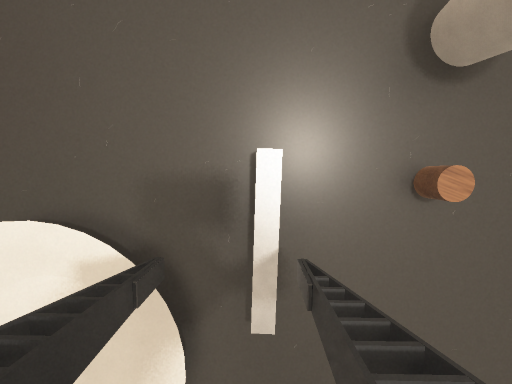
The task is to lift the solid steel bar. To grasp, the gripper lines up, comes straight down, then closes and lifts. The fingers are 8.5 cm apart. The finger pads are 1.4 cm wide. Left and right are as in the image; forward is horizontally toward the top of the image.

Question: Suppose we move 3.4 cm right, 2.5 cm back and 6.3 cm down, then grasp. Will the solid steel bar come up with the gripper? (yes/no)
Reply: yes
